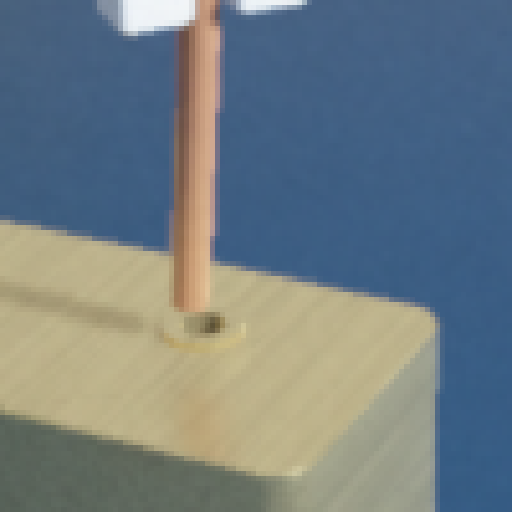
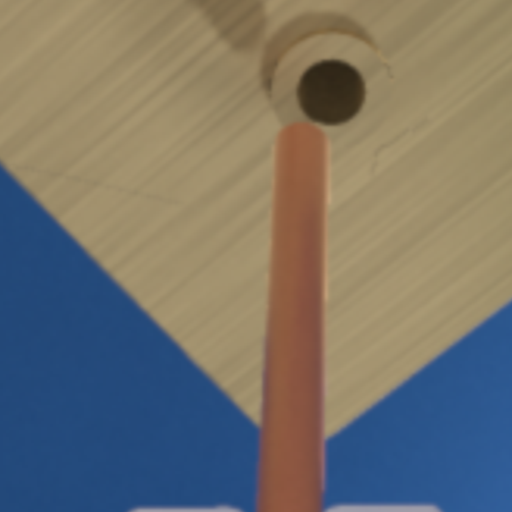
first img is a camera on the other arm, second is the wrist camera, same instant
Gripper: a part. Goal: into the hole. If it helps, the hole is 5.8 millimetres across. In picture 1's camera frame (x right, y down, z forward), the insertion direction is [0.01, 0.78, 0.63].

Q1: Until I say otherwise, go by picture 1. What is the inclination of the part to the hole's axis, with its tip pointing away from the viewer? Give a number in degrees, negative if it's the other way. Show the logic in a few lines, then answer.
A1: If it were straight, the part would be seen about 62° from end-on
It's seen about 47° from end-on
Its tail end leans 62 - 47 = 15° toward the viewer, so its tip points away from the viewer
Answer: 15
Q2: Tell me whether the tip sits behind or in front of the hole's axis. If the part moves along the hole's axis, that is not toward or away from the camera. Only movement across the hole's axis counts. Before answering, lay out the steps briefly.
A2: Picture 1: tip at (189, 300), hole at (203, 324)
Picture 2: tip at (301, 145), hole at (331, 92)
Let g be the gap along the axis, d the offset away from picture 1's camera, and s the offset to the right in picture 1
s ≈ -1.5 mm
In picture 1 it looks 2.9 mm out along the axis: 0.88 g + 0.48 d = 2.9
In picture 2 it looks 4.0 mm out along the axis: 0.33 g - 0.86 d + 0.4 s = 4.0
Solving: g = 5.1 mm, d = -3.4 mm
Answer: in front
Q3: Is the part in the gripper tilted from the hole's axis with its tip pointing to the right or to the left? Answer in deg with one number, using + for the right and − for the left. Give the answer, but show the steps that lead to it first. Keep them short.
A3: Tip at (189, 300)
30 mm back along its center line: (195, 105)
If it were straight, that would be at (178, 70)
The difference has a component of 15.7 px to the right
At about 8.91 px/mm, that's 15.7 / 8.91 = 1.8 mm
Its tail end leans asin(1.8 / 30) = 3° that way, so its tip points to the left
Answer: -3
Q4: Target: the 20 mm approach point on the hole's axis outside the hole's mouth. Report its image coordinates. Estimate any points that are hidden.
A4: (196, 177)
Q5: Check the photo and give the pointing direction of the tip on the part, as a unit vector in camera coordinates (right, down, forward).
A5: [-0.07, 0.59, 0.81]
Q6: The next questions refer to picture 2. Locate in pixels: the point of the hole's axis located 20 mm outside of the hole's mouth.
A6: (338, 180)
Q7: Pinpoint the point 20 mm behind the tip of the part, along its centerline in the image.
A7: (296, 303)
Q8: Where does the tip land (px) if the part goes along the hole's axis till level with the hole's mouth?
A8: (300, 123)
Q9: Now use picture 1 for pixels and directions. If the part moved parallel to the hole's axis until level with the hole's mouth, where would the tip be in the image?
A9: (191, 338)
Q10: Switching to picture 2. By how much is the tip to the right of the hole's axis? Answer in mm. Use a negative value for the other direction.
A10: -2.7
